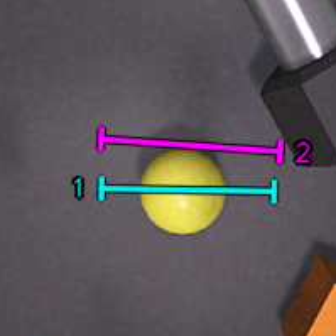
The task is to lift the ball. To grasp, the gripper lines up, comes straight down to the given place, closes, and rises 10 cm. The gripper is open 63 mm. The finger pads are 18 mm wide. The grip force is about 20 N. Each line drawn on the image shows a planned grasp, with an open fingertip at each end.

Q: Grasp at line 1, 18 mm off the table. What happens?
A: It's held firmly, and lifts cleanly.
